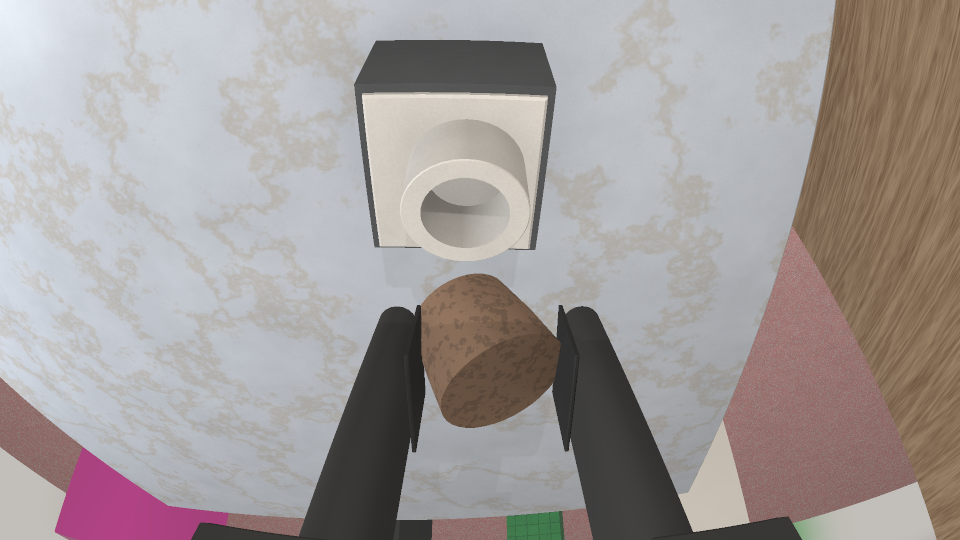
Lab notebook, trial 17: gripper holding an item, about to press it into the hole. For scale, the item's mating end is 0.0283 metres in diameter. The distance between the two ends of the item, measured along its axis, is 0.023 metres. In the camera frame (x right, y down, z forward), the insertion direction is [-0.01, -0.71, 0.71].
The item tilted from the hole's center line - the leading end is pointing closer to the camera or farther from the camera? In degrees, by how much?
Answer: 4 deg farther

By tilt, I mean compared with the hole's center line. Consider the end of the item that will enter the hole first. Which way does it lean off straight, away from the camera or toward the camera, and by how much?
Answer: Away from the camera, 4°

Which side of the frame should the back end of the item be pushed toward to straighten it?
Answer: Left

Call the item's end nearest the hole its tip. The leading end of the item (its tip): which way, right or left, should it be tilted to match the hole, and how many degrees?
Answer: Right, 25°

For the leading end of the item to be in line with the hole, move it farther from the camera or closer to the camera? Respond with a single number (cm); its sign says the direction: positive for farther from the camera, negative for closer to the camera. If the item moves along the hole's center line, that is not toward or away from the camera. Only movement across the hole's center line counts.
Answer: 0.72

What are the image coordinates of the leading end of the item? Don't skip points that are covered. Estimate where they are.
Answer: x=461, y=314

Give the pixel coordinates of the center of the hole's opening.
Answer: x=465, y=214

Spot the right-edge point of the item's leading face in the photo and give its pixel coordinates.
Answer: x=507, y=300

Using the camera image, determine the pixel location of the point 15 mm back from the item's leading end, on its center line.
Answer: x=488, y=358

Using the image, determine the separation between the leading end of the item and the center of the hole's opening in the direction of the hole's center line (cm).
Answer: 4.74

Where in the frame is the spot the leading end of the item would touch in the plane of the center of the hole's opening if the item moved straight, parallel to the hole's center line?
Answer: x=464, y=196
